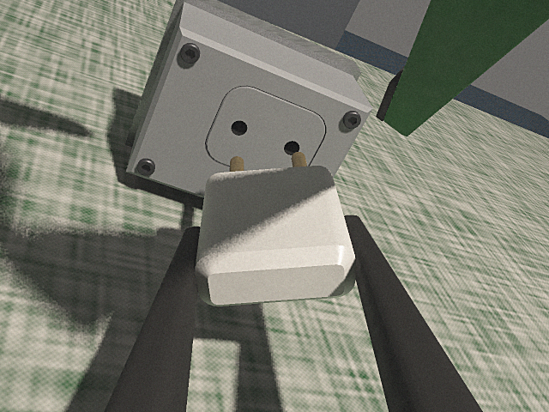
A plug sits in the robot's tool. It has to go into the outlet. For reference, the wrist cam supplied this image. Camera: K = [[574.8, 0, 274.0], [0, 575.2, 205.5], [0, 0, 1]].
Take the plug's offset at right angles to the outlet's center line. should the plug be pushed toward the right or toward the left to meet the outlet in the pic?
toward the right
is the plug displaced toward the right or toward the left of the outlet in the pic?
toward the left
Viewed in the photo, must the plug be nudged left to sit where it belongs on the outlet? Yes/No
No
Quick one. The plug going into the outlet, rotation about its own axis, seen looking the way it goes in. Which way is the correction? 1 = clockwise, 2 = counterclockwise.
1
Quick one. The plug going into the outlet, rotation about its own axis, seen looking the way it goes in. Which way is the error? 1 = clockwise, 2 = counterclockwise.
2
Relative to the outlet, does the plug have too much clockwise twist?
No.
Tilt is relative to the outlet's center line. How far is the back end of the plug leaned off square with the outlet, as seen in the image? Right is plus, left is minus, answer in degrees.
-2.5°
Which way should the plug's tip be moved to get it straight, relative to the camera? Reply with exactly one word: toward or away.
toward
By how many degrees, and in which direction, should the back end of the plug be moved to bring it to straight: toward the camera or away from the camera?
1.9°, away from the camera
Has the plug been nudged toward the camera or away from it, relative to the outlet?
Away from it
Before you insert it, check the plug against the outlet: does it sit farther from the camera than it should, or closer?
Farther
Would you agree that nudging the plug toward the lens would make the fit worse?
No
